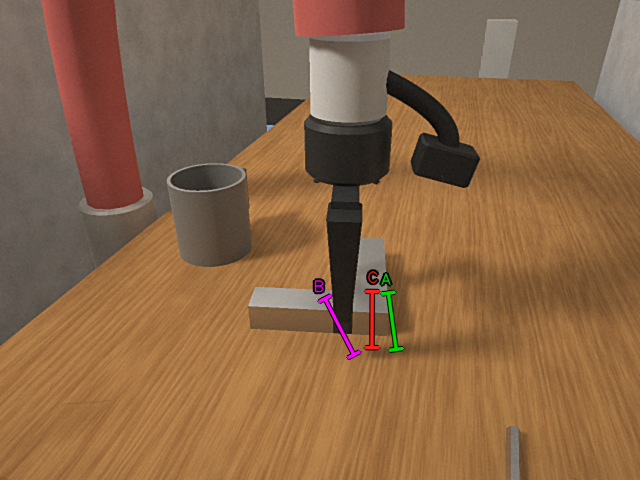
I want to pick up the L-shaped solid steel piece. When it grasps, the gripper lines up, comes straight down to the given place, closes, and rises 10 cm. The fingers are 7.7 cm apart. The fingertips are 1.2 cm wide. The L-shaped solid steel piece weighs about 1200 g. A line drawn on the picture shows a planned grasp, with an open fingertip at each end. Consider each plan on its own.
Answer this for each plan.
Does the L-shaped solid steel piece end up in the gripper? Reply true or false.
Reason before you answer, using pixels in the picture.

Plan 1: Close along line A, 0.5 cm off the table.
Open fingertips: (396, 349) and (388, 293)
Way in: a finger hits the L-shaped solid steel piece at (386, 275).
Answer: false

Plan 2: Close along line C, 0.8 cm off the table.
Open fingertips: (371, 347) and (372, 291)
Way in: a finger hits the L-shaped solid steel piece at (366, 277).
Answer: false
